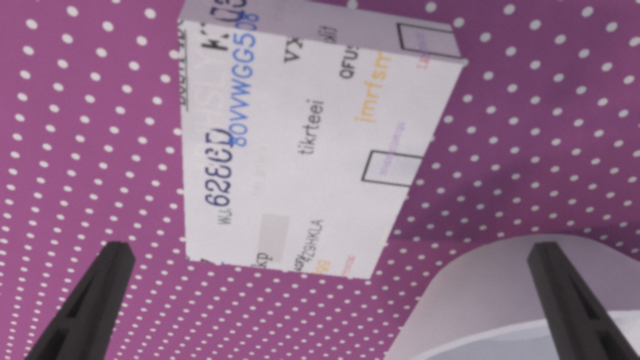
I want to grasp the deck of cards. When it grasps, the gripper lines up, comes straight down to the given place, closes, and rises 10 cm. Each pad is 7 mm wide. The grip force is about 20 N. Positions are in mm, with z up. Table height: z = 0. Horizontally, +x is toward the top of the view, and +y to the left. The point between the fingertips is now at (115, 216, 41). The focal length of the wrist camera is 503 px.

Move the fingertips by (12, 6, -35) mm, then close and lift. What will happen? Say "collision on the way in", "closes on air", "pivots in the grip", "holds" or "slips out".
holds
